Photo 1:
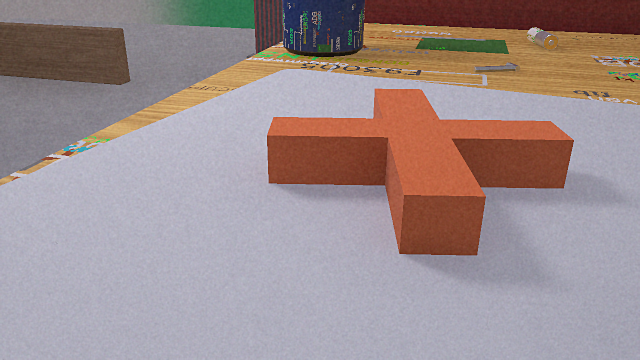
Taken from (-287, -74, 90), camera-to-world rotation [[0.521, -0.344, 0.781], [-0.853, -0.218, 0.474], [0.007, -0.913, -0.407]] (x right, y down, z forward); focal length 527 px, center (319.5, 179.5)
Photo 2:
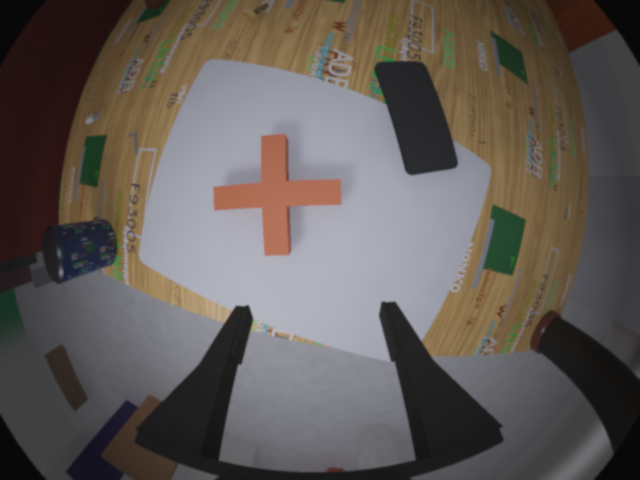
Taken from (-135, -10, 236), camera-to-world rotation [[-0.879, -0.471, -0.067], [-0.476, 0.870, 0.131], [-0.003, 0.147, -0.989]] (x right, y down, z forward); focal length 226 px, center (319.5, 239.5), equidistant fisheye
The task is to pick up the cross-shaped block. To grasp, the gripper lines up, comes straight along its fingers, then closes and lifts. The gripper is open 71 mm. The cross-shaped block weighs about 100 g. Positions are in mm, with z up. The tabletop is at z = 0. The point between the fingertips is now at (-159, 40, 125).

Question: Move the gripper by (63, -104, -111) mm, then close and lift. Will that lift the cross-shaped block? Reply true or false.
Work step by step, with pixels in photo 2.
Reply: Open fingertips: (276, 143) and (347, 140)
Their height above the table: 14 mm
Way in: a finger hits the cross-shaped block at (274, 149).
Answer: false

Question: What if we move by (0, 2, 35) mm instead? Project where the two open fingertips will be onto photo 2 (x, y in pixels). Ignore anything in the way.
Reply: (228, 349) and (396, 346)

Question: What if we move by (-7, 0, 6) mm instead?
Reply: (260, 322) and (392, 317)

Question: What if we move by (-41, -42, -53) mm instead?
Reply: (344, 260) and (430, 256)

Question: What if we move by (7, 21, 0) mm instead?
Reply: (229, 332) and (349, 333)

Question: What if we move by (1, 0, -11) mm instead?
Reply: (255, 303) and (374, 300)

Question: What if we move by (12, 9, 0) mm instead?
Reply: (228, 313) and (353, 313)

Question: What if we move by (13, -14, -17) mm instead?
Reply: (249, 272) and (366, 268)

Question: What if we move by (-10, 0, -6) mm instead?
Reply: (268, 315) and (390, 310)
